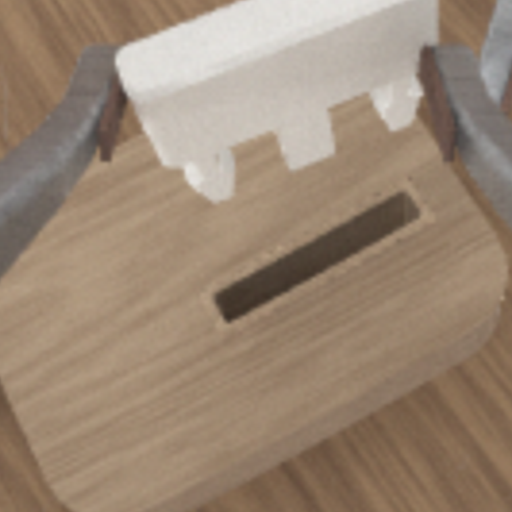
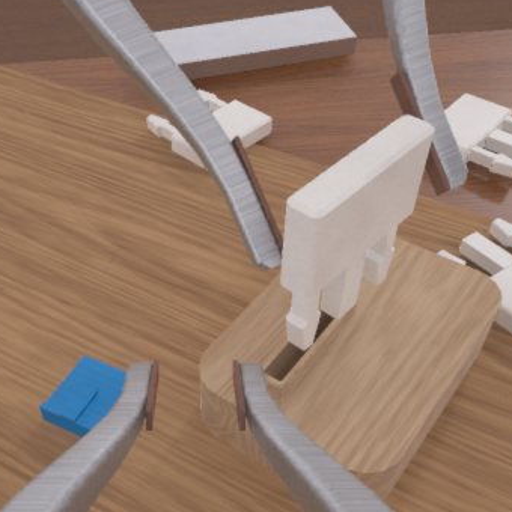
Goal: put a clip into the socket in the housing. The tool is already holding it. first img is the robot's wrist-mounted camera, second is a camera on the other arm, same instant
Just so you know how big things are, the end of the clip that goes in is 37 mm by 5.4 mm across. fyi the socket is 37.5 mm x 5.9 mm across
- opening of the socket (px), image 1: (317, 256)
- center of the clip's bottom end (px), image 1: (307, 148)
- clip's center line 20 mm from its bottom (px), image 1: (294, 93)
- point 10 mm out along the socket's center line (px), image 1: (312, 237)
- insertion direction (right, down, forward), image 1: [0.11, 0.47, 0.88]
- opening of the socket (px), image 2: (308, 334)
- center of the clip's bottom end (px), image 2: (337, 307)
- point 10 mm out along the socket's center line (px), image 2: (311, 309)
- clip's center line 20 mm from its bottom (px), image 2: (349, 245)
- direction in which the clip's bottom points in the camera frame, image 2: [0.03, 0.64, 0.77]
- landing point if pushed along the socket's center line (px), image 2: (327, 361)
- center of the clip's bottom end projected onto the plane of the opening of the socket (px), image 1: (317, 195)

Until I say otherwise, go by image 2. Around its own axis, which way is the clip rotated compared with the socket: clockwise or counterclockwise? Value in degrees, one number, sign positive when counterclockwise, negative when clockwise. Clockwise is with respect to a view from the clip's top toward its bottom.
-7

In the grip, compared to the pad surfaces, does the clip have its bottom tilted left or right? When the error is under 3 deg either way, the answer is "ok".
left

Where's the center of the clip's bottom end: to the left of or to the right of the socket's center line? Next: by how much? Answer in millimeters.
6 mm right

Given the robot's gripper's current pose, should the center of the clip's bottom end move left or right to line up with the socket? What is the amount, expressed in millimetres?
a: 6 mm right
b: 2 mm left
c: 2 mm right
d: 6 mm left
d

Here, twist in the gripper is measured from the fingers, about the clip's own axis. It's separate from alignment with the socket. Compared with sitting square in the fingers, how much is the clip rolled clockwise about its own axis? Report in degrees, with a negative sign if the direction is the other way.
-21

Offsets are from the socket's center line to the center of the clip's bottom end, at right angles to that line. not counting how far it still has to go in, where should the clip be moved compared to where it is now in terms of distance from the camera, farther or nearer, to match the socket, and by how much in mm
farther, 9 mm

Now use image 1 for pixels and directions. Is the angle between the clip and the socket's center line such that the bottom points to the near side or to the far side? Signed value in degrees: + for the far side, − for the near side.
0

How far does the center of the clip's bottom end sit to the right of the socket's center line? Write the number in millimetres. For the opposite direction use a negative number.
+3

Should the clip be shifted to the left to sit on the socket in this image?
Yes
